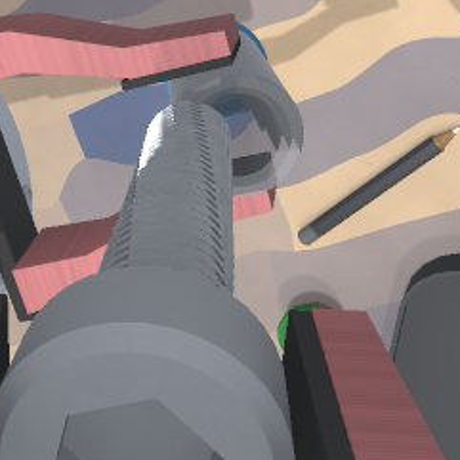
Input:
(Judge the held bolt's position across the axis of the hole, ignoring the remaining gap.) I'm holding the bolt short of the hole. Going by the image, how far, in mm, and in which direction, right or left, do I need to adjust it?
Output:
11 mm, right
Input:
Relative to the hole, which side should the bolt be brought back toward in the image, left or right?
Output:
Right
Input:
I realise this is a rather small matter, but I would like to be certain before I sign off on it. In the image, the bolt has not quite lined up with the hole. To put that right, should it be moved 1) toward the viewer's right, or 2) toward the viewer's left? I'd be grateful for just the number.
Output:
1
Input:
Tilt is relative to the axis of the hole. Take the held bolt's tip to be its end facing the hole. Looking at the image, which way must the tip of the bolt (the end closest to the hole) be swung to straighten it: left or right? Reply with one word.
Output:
left
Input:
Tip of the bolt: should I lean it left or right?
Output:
Left.
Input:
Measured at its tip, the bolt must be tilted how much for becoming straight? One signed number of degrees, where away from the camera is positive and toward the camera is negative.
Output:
-2°
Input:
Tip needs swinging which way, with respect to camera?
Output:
Toward the camera.
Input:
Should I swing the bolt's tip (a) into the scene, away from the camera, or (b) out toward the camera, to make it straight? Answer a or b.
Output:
b
